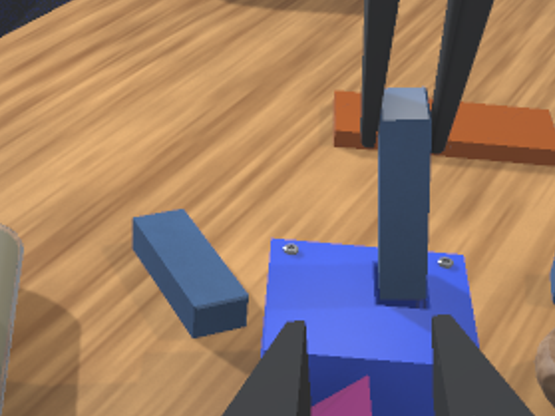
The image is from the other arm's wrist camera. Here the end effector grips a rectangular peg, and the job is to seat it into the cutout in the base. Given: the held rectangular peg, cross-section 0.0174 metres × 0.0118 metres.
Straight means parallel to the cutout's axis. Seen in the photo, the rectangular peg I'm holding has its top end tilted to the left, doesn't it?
Yes

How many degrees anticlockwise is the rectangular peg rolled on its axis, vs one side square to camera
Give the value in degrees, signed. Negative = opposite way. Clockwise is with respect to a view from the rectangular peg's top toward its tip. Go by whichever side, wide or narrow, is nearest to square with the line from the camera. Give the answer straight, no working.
3

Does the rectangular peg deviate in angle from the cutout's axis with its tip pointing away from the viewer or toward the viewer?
away

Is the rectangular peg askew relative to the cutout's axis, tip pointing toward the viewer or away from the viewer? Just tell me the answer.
away

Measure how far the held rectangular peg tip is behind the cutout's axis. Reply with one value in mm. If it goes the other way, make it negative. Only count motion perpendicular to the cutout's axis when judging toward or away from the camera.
0.4
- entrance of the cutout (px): [400, 285]
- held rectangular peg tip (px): [401, 281]
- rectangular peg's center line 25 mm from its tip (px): [402, 200]
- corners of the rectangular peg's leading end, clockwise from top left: [380, 263], [419, 263], [423, 299], [382, 299]
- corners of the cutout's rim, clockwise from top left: [375, 263], [422, 267], [427, 307], [377, 303]
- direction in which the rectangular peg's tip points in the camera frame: [0.04, 0.79, 0.61]
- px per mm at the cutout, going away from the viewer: 2.1
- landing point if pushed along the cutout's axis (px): [400, 284]
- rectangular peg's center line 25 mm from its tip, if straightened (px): [415, 199]
